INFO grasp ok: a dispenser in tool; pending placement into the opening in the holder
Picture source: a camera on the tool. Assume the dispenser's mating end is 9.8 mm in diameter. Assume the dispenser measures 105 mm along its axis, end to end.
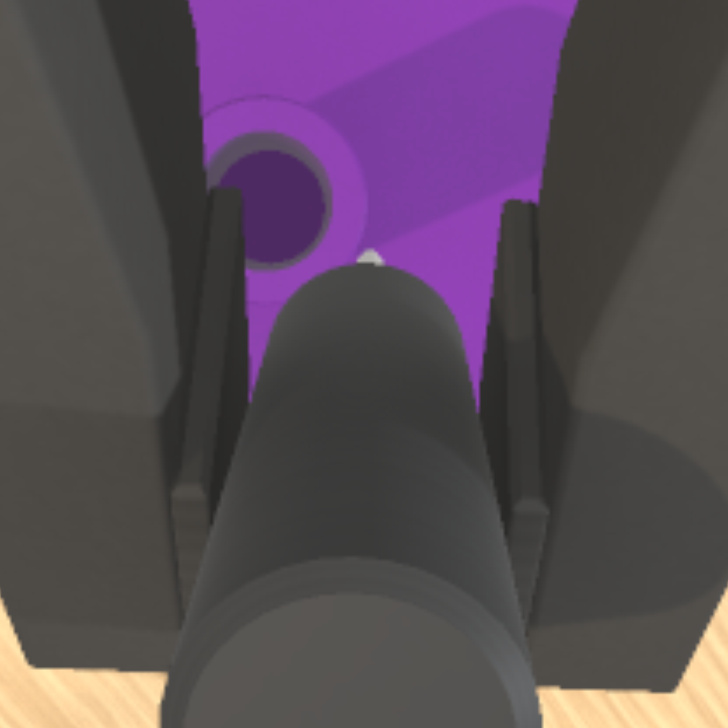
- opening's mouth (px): (264, 201)
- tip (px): (369, 260)
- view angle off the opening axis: 1°
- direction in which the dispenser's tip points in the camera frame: [0.00, -0.36, 0.93]
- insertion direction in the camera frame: [-0.06, -0.21, 0.98]
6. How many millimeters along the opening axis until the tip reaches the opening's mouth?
Can't tell exactly when looking along the axis: about 6 to 24 mm. A side view would settle it.
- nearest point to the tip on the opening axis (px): (262, 199)
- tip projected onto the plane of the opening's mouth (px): (364, 258)
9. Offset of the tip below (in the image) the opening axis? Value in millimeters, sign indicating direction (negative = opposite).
5.7
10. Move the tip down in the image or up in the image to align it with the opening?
up
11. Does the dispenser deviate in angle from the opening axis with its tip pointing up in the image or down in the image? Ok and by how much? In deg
up, 9°
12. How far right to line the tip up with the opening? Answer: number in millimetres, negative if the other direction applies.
-10.2
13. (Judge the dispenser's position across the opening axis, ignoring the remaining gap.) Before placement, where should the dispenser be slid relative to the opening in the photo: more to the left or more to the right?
It should be slid more to the left.
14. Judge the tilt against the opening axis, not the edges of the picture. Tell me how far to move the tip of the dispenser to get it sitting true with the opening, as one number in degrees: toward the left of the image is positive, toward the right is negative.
3°
